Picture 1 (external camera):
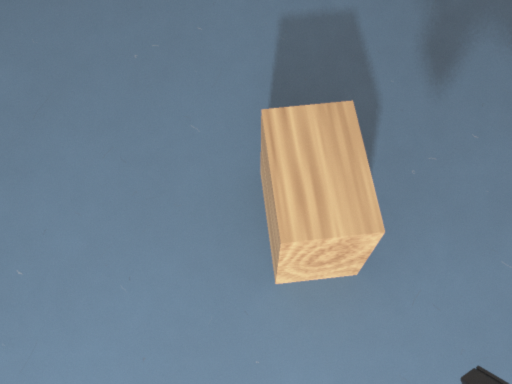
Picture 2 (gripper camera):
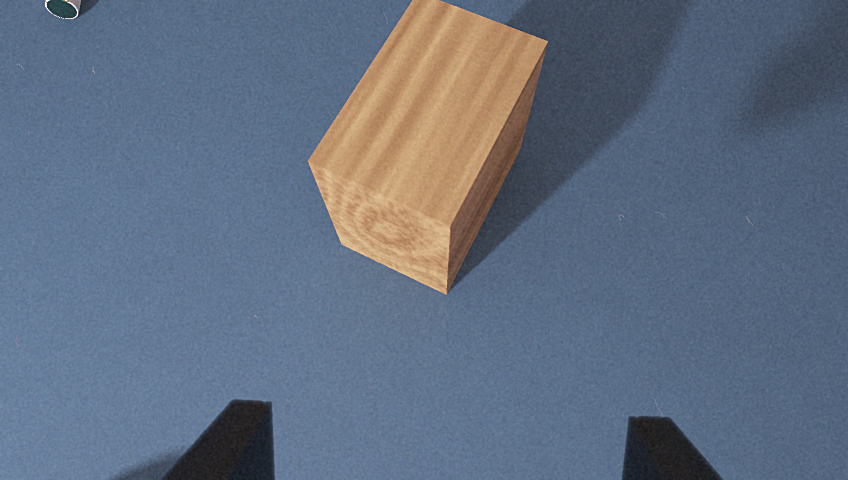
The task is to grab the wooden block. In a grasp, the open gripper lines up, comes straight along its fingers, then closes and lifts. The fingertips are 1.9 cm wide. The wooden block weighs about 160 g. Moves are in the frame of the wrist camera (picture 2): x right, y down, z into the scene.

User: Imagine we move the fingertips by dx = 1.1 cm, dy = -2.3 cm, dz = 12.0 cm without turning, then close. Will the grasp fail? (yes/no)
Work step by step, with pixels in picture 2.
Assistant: Open fingertips: (385, 275) and (544, 280)
Their height above the table: 2.4 cm
Way in: clear.
The fingers overlap it by 1.1 cm from their tips.
They meet a corner or a slope.
That's too steep for friction to hold.
Answer: yes
